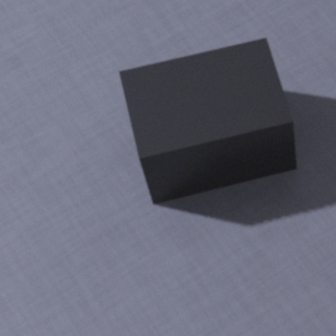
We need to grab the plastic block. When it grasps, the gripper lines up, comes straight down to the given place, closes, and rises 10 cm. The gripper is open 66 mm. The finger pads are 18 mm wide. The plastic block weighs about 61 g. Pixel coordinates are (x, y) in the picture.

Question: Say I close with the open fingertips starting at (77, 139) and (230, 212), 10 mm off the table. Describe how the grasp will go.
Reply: It slips out as the fingers close.
